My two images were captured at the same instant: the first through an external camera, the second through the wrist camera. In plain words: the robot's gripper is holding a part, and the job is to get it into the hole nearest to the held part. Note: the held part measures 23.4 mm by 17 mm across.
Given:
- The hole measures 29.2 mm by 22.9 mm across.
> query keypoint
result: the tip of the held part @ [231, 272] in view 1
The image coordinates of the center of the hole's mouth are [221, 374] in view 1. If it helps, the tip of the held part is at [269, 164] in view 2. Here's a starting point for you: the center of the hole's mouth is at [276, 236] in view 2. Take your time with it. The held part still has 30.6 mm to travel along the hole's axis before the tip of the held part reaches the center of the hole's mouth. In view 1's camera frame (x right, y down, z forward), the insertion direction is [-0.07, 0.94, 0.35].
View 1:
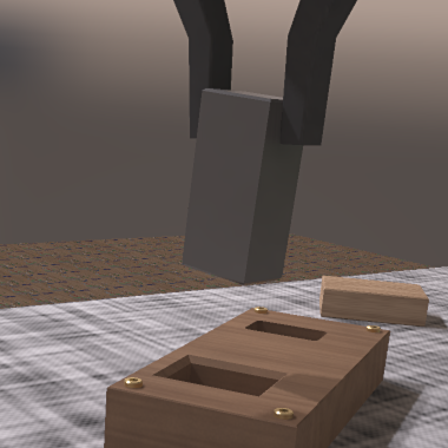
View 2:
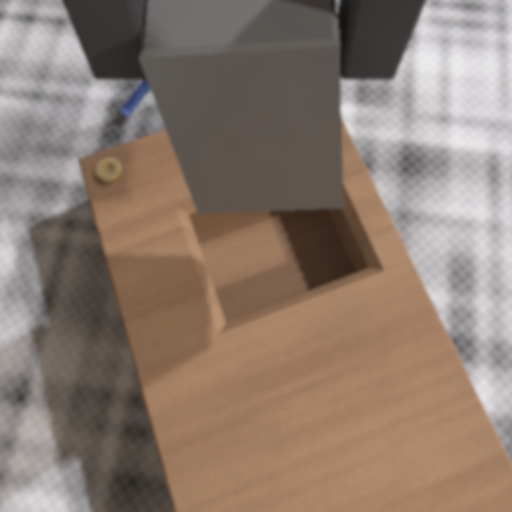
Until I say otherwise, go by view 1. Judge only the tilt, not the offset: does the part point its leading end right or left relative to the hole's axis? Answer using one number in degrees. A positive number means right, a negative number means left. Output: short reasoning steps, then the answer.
Leading end at [231, 272]
30 mm back along its center line: [246, 164]
If it were straight, that would be at [241, 164]
The difference has a component of 5.2 px right
At about 3.66 px/mm, that's 5.2 / 3.66 = 1.4 mm
Its top leans asin(1.4 / 30) = 3° that way, so its leading end points left
So: -3

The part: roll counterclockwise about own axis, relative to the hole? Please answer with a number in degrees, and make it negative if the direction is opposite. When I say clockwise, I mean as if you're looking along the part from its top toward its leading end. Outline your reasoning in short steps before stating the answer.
Across its leading end, its midline runs from [203, 263] to [261, 282]
Matched to the hole, that would run from [196, 265] to [267, 280]
So it's rolled about 20° clockwise
So: -20

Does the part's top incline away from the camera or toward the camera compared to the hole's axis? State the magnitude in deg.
Toward, 2°

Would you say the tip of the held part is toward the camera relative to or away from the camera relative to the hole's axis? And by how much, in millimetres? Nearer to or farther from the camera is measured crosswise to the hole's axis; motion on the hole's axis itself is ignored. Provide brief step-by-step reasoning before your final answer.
View 1: leading end at [231, 272], hole at [221, 374]
View 2: leading end at [269, 164], hole at [276, 236]
Let g be the gap along the axis, d the offset away from view 1's camera, and s the offset to the right in view 1
s ≈ 0.1 mm
In view 1 it looks 29.0 mm out along the axis: 0.96 g + 0.29 d = 29.0
In view 2 it looks 11.7 mm out along the axis: 0.36 g - 0.73 d - 0.58 s = 11.7
Solving: g = 30.5 mm, d = -1.1 mm
So: Toward, 1.1 mm

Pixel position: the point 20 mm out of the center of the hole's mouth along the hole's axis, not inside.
[227, 308]

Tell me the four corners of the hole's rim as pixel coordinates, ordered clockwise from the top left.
[161, 374], [191, 356], [280, 373], [255, 393]

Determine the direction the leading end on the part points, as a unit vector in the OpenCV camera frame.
[-0.12, 0.92, 0.38]

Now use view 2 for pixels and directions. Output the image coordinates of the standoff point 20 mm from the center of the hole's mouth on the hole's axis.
[275, 194]

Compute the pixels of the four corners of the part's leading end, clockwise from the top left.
[205, 125], [333, 119], [338, 205], [203, 211]

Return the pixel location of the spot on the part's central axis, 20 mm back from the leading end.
[258, 104]

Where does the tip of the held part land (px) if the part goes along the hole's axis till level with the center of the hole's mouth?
[272, 233]

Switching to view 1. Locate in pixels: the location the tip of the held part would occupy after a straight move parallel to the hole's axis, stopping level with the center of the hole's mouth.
[222, 375]

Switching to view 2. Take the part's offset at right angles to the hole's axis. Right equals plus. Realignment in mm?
0.7 mm

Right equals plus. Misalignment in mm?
-0.7 mm
